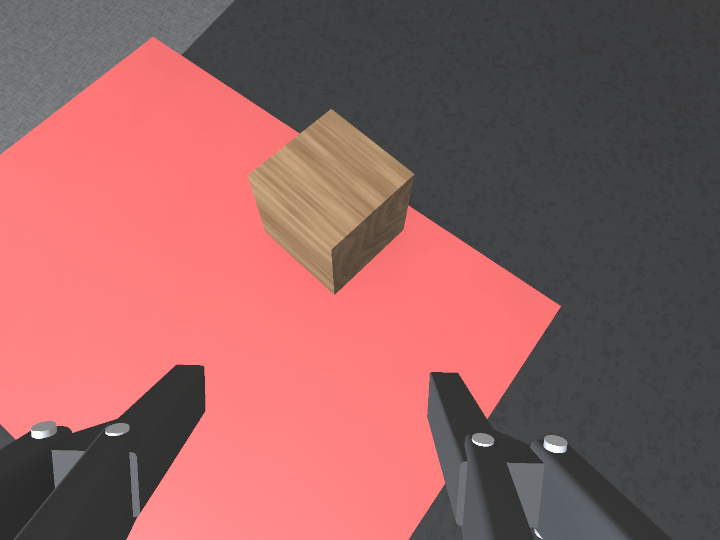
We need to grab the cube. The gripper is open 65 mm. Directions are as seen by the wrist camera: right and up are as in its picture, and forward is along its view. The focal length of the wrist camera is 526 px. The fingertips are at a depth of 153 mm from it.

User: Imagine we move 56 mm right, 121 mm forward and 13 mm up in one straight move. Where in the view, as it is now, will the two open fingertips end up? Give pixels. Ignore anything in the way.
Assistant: [380, 311] and [504, 314]

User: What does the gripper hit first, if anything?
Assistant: Nothing

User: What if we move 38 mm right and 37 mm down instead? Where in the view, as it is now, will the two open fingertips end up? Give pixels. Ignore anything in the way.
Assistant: [335, 517] and [558, 523]

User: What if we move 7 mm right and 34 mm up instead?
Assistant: [230, 272] and [454, 279]

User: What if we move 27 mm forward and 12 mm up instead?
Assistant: [228, 335] and [418, 341]

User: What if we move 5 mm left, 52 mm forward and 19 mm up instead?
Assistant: [230, 310] and [397, 315]

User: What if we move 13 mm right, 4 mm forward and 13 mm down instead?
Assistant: [252, 429] and [469, 435]

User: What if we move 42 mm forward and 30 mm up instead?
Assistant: [238, 283] and [413, 288]

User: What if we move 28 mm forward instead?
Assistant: [228, 370] and [417, 376]

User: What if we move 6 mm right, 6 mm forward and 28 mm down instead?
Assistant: [232, 476] and [446, 482]
